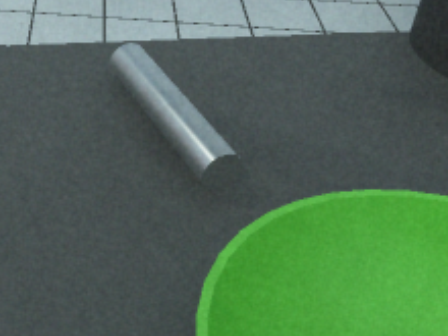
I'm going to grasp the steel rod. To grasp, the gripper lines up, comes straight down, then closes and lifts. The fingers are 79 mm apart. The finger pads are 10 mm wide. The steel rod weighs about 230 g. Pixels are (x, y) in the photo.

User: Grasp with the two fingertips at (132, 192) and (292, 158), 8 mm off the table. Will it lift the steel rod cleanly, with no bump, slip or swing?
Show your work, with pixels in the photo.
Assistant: Way in: clear.
The fingers overlap it by 11 mm from their tips.
Width at the pads: 19 mm
Once gripped, the pads press on it head-on.
Weight: about 230 g
Center of mass: (169, 110), 47 mm horizontally from the middle of where it's gripped
The pads can hold that.
Answer: Yes
